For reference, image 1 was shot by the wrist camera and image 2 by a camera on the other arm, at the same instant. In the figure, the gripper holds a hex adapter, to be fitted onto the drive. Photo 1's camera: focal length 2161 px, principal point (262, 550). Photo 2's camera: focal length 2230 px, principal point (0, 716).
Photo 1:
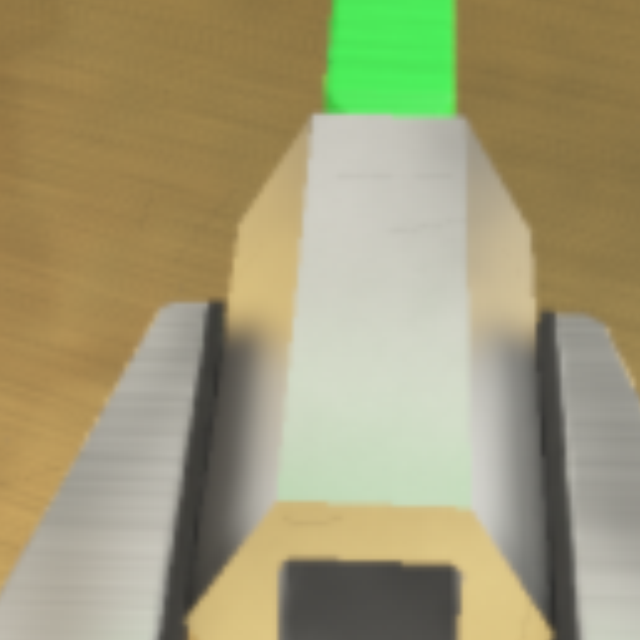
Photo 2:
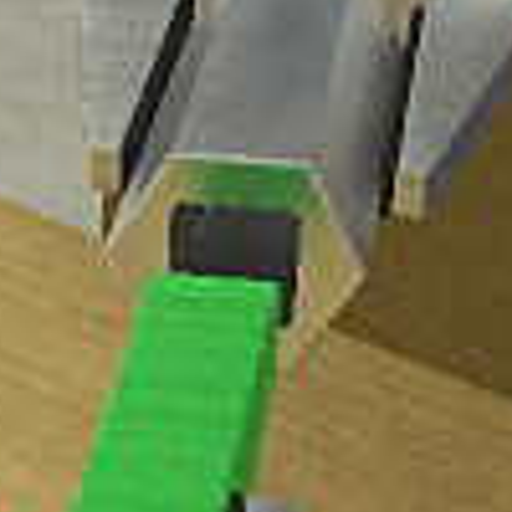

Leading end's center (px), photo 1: (384, 226)
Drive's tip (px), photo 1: (387, 159)
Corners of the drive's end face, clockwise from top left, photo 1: (334, 109), (443, 112), (438, 207), (332, 204)
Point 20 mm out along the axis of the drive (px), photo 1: (381, 310)
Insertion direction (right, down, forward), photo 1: [0.06, -0.64, 0.77]
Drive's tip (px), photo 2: (215, 326)
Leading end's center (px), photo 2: (232, 266)
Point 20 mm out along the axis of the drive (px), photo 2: (250, 204)
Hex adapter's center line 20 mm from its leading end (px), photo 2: (264, 154)
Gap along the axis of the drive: 9.4 mm
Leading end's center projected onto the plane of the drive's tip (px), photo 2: (215, 326)
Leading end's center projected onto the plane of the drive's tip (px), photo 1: (387, 159)
